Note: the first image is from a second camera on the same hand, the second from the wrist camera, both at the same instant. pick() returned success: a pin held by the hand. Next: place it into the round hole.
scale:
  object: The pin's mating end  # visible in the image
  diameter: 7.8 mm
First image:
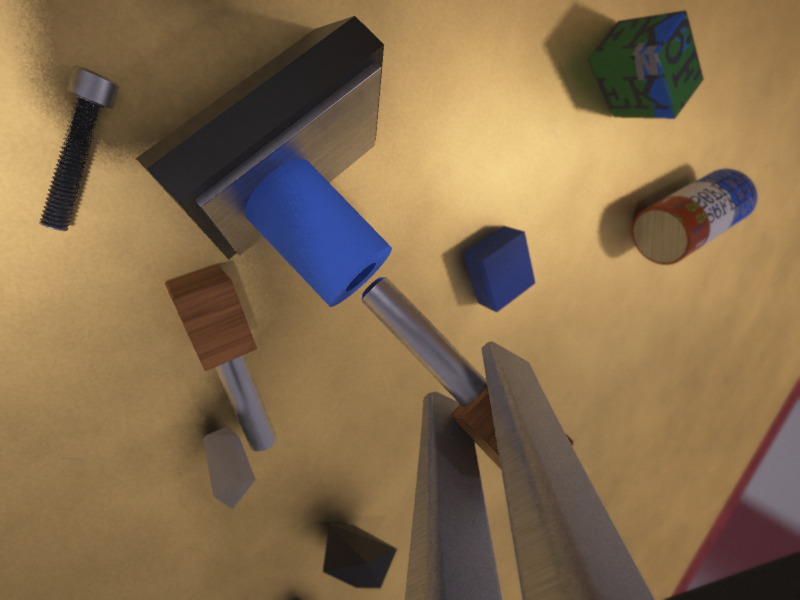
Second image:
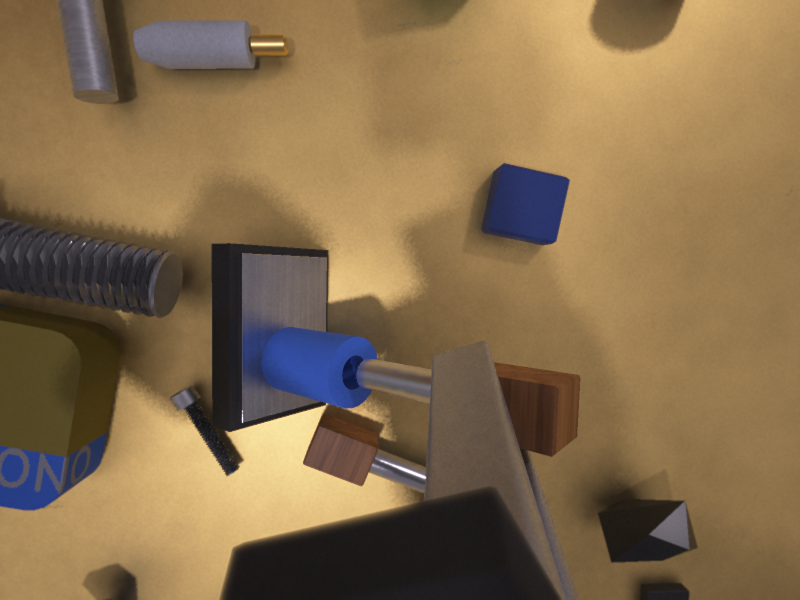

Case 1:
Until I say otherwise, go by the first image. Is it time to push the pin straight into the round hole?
Yes. It's lined up and straight, so push it straight in.
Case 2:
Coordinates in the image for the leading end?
[371, 286]
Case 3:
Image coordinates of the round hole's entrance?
[360, 277]
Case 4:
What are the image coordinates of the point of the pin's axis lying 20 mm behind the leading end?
[434, 351]
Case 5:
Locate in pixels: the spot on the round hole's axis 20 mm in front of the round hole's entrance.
[423, 343]
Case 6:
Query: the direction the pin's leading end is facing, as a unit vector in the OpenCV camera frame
[-0.69, -0.72, 0.07]
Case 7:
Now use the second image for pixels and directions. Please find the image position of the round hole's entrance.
[354, 372]
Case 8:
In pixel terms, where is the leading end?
[363, 372]
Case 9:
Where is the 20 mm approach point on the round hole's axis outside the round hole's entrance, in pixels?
[416, 385]
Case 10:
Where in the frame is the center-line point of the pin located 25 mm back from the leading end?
[445, 389]
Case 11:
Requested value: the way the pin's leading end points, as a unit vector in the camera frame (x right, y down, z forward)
[-0.79, -0.07, 0.61]
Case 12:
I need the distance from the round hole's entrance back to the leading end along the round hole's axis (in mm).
3.0
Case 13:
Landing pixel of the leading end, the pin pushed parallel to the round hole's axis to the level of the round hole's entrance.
[355, 371]
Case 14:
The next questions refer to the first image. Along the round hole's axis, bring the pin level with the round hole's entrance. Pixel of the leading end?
[362, 276]
